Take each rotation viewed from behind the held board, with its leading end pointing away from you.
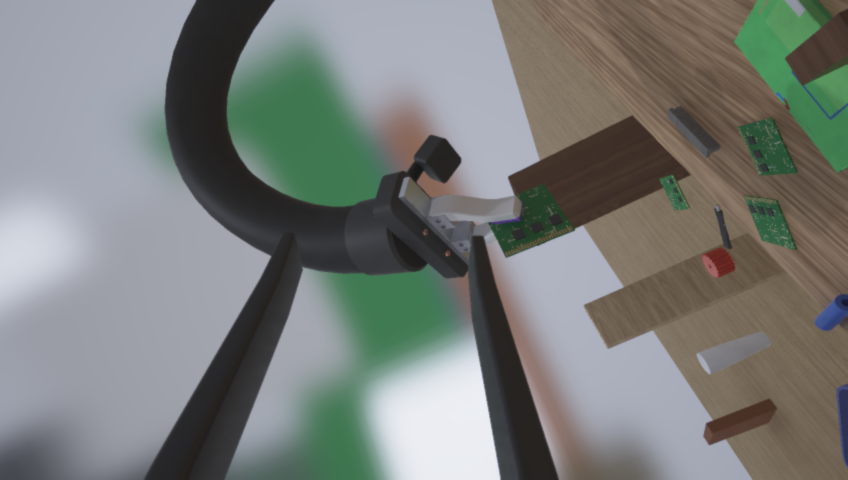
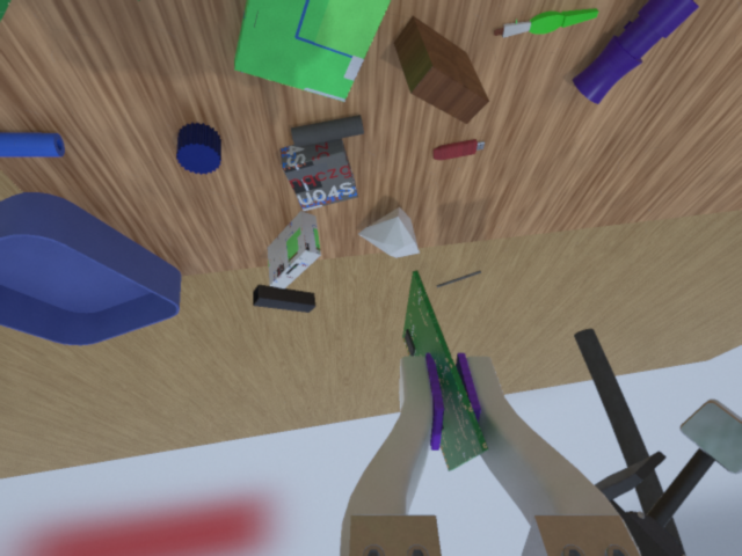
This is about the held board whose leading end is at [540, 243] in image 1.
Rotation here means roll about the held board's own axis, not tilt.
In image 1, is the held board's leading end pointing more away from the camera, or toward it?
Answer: toward
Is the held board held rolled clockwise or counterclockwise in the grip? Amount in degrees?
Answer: counterclockwise, 16.0°
